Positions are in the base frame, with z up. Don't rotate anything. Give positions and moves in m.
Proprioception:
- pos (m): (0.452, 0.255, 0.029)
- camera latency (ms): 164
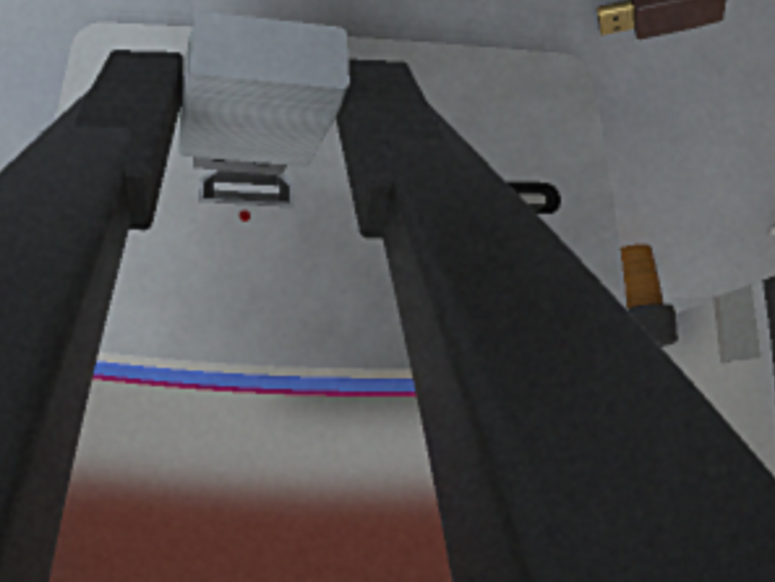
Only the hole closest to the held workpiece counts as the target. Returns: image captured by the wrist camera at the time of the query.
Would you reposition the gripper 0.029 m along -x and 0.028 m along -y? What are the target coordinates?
(0.423, 0.227, 0.029)
